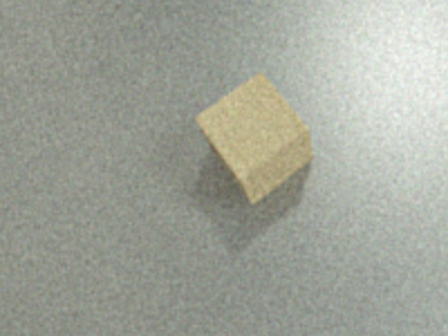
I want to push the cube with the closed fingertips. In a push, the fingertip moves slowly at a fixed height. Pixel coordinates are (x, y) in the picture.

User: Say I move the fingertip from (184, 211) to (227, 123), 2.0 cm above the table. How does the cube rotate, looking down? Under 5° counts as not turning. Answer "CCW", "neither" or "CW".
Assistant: CW

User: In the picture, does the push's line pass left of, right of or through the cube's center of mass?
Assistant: Left of it

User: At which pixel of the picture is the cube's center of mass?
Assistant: (256, 138)

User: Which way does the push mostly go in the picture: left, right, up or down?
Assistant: up
